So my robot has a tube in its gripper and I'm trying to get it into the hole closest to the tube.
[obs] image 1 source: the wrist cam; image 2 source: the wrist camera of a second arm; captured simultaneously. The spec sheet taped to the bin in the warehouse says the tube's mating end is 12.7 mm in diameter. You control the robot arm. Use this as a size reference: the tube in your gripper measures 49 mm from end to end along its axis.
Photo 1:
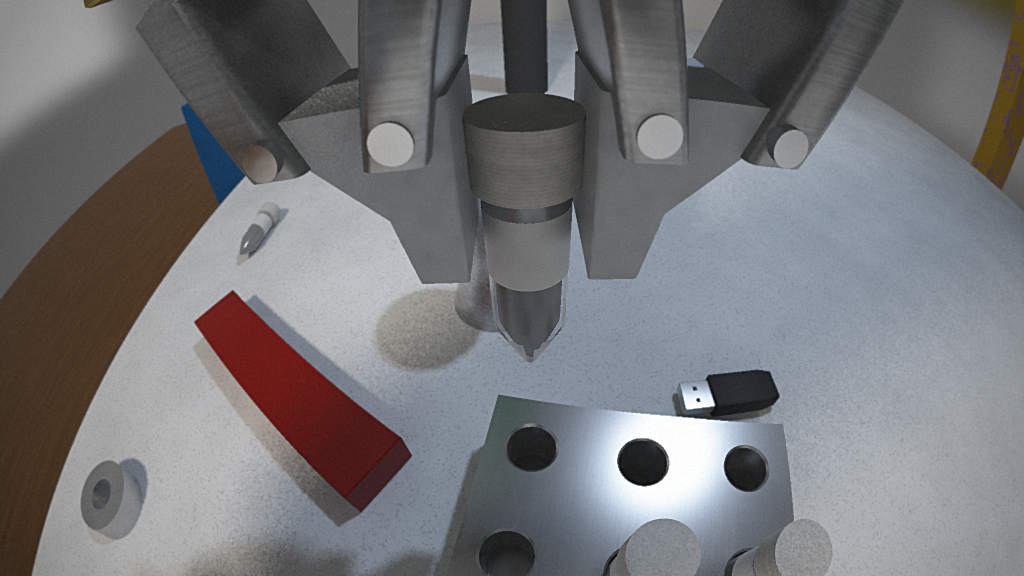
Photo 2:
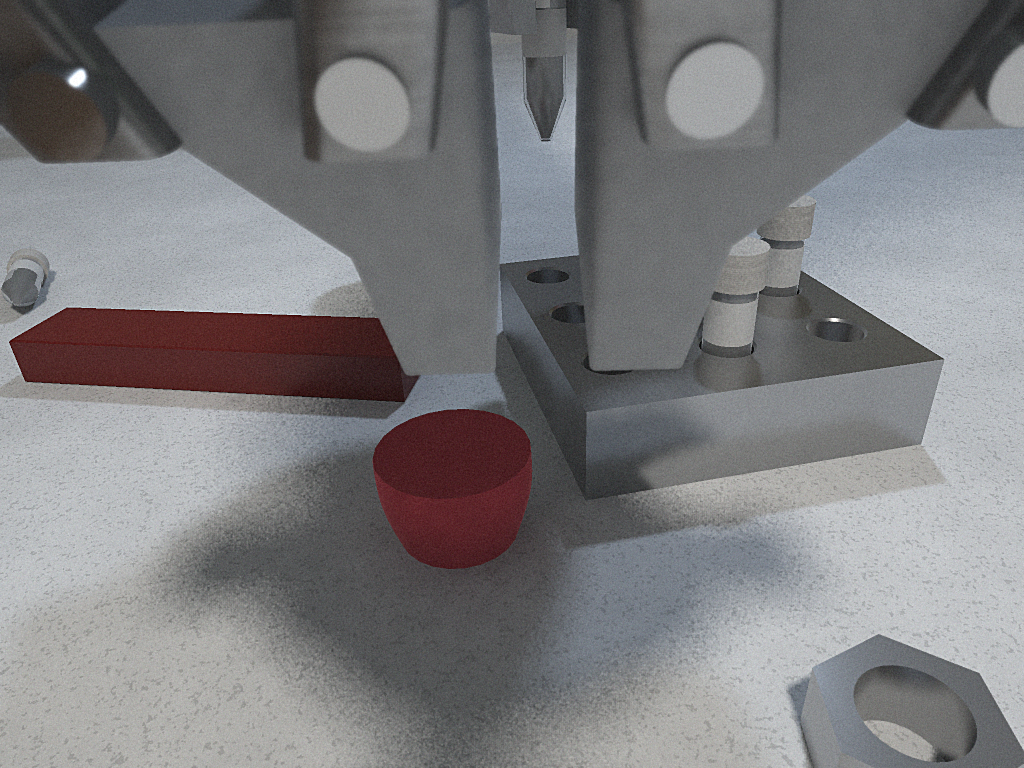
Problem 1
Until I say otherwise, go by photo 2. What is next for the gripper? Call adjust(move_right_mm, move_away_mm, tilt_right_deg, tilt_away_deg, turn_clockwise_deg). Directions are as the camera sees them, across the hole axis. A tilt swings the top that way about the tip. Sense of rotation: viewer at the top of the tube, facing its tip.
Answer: adjust(0.0, 0.0, 0, 0, 0)
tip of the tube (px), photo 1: (530, 355)
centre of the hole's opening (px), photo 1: (531, 447)
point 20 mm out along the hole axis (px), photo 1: (531, 413)
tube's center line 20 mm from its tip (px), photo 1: (528, 281)
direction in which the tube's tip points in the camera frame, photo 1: [0.04, 0.73, 0.68]
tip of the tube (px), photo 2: (545, 140)
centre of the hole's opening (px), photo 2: (548, 275)
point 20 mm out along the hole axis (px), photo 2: (547, 215)
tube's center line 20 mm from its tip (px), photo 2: (544, 69)
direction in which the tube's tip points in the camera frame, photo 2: [0.04, 0.87, 0.48]
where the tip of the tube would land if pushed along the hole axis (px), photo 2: (548, 275)
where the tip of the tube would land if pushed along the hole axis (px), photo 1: (531, 447)
